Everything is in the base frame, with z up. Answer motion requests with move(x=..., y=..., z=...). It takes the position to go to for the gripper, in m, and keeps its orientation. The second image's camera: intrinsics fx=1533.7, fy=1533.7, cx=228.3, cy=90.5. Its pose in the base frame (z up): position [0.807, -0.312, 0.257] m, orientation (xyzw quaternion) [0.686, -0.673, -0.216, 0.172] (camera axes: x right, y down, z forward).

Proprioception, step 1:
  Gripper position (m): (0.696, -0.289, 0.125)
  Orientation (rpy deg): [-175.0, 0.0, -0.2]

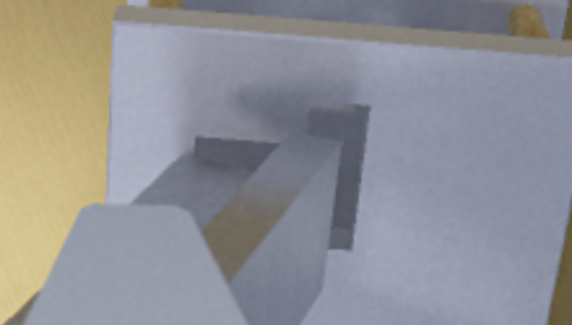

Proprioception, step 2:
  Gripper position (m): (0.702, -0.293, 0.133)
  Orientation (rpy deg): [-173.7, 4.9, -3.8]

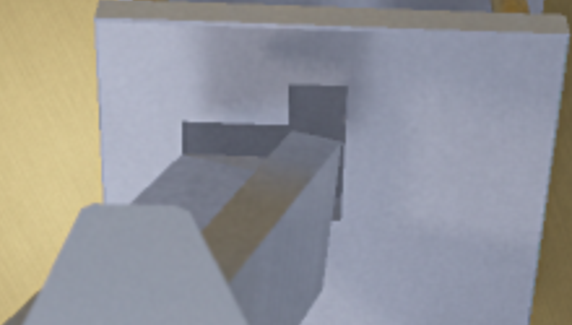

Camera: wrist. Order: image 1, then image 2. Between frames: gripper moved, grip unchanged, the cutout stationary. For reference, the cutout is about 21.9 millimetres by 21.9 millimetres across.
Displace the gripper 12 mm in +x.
move(x=0.714, y=-0.293, z=0.133)
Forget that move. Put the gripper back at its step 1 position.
move(x=0.696, y=-0.289, z=0.125)
